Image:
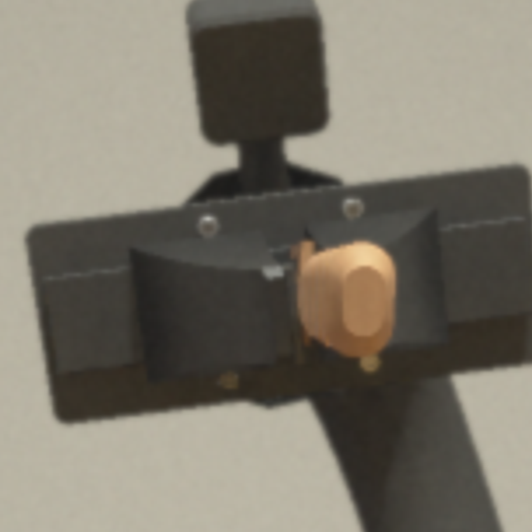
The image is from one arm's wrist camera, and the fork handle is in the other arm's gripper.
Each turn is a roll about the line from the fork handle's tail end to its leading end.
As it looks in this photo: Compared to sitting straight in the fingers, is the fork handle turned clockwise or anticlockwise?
Clockwise
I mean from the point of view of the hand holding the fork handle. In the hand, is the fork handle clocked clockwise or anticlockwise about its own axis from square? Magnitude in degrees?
Anticlockwise, 9.0°
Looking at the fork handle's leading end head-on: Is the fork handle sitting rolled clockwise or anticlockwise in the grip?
Clockwise
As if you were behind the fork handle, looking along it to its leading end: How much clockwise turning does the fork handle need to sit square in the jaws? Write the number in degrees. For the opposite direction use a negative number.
+9.0
